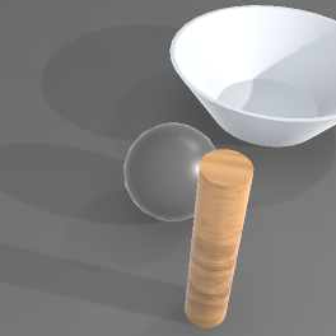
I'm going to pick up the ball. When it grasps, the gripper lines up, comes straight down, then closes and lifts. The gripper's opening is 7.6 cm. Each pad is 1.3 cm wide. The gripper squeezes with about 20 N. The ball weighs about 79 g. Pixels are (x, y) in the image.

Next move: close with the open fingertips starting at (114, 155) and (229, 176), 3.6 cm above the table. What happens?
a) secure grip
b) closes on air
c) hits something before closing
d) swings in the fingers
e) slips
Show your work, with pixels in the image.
Way in: clear.
The fingers overlap it by 2.7 cm from their tips.
Width at the pads: 6.1 cm
Once gripped, the pads press on it about 10° from head-on.
Weight: about 79 g
Center of mass: (172, 172), 0.0 cm horizontally from the middle of where it's gripped
The pads can hold that.
Answer: a
